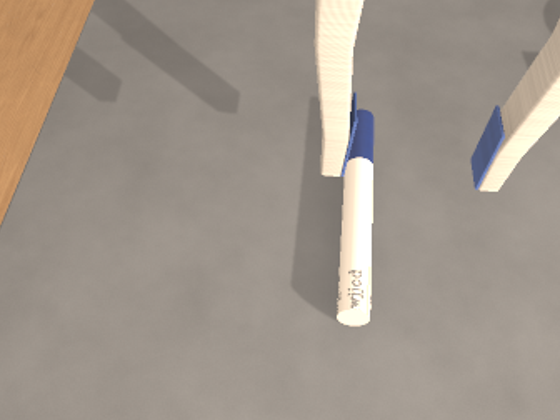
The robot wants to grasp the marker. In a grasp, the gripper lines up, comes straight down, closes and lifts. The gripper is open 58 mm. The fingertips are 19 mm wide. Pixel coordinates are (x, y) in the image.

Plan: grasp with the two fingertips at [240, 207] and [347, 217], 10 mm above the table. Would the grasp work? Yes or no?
No
